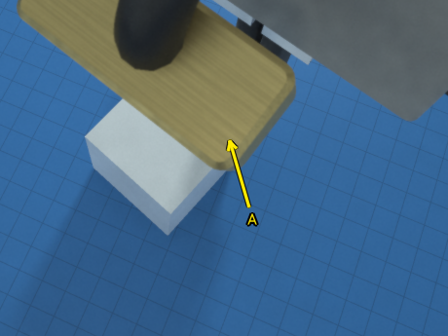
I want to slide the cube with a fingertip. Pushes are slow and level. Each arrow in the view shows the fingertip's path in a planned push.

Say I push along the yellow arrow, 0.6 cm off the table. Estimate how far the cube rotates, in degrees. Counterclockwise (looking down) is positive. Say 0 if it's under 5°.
28
